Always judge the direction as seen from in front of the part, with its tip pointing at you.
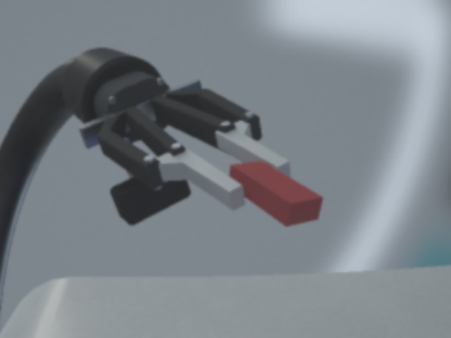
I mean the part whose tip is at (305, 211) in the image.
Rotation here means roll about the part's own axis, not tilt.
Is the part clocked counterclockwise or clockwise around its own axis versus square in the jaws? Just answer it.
Clockwise
